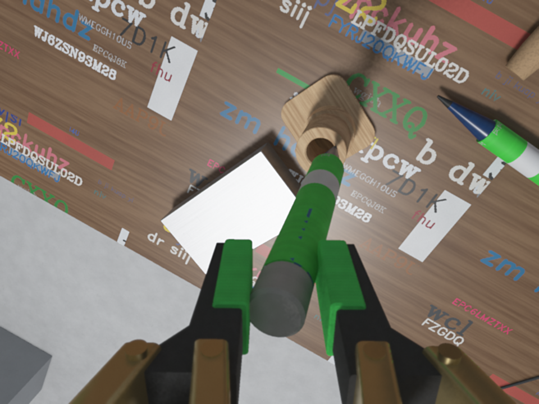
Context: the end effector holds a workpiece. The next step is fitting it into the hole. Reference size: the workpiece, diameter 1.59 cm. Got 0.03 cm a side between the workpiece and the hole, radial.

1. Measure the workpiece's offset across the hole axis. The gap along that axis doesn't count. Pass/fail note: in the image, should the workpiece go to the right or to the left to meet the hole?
To the left
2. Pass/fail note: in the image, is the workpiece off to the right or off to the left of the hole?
Off to the right
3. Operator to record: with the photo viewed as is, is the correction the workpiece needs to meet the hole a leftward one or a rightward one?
Leftward
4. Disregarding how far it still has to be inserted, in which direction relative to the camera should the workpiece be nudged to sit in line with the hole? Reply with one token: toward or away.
away
